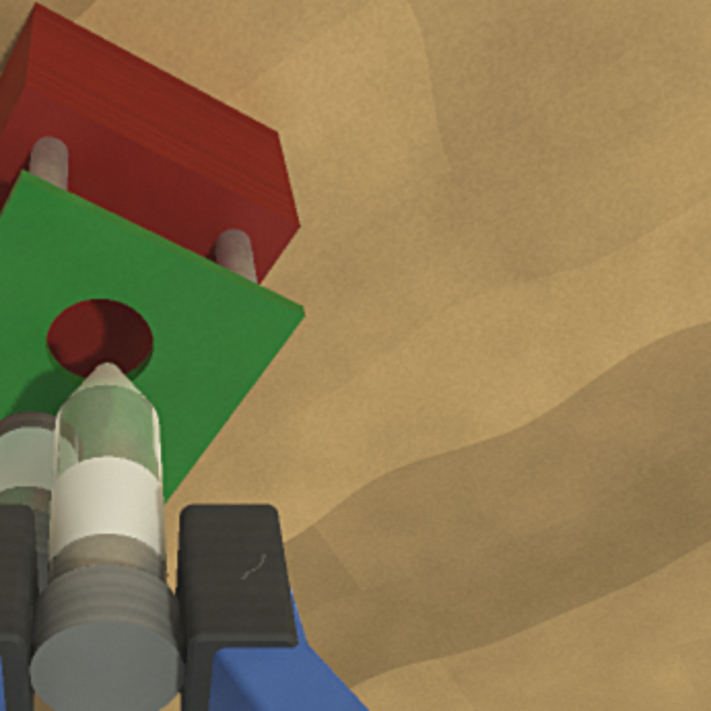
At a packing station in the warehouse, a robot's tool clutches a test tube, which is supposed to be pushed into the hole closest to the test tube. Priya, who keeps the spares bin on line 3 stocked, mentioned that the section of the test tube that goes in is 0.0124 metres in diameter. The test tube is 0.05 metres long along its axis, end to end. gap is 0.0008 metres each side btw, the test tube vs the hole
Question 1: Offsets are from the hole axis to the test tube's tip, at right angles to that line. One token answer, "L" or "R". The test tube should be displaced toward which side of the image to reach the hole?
L

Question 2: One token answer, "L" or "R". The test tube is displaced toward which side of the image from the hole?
R

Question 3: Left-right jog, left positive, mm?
1 mm
